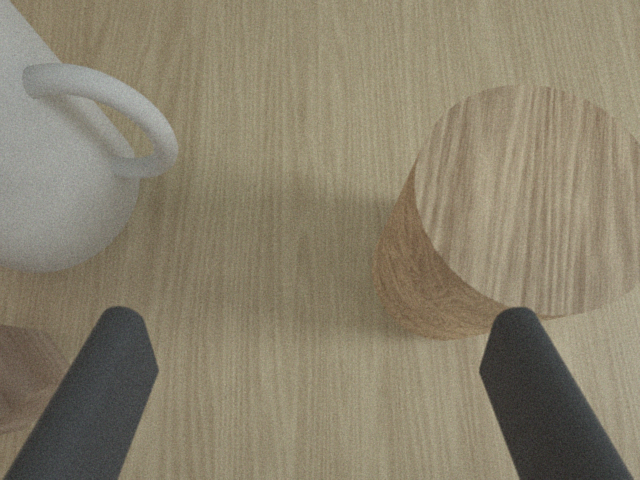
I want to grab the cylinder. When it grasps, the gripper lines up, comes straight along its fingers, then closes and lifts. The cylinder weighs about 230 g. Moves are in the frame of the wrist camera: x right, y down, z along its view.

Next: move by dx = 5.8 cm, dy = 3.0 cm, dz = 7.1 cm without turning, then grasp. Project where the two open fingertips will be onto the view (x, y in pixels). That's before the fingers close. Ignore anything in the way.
(378, 377) and (567, 378)

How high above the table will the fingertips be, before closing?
4.2 cm

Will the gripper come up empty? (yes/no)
yes

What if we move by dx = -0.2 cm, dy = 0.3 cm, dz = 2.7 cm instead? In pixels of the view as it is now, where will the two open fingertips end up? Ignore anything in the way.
(180, 333) and (440, 334)
